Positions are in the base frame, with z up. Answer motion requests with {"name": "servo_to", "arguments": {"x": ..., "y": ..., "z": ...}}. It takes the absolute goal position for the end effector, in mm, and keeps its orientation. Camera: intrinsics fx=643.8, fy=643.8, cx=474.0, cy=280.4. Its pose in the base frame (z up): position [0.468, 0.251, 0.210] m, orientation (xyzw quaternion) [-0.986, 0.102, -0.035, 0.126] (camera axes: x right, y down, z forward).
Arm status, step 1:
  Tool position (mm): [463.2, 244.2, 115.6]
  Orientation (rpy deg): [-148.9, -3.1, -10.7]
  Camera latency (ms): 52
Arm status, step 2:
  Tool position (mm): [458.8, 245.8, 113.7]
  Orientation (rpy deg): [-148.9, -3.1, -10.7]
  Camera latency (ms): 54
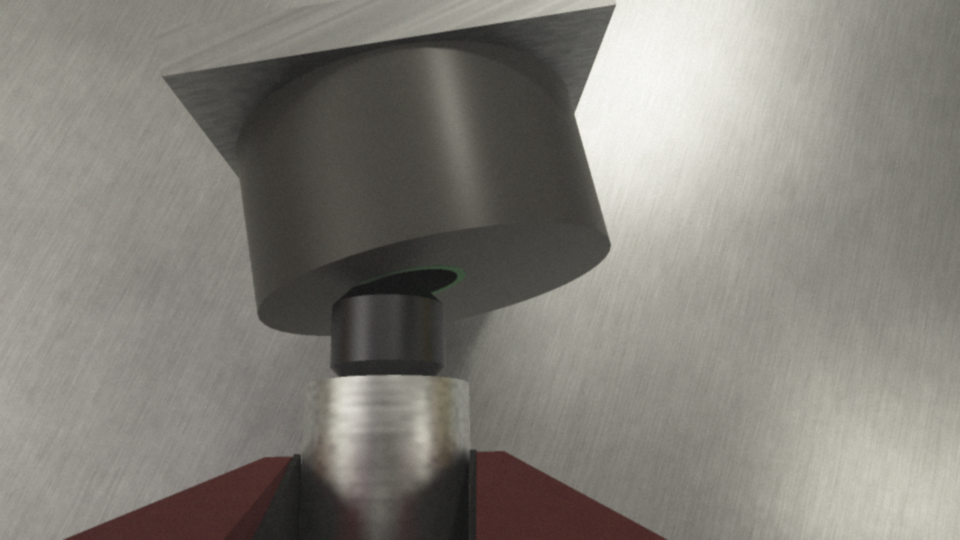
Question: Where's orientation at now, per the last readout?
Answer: [-148.9, -3.1, -10.7]

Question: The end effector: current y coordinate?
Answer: 245.8

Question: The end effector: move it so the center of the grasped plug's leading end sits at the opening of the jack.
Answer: {"name": "servo_to", "arguments": {"x": 461.4, "y": 248.1, "z": 106.3}}

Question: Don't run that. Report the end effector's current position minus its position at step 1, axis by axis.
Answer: [-4.4, 1.6, -1.9]
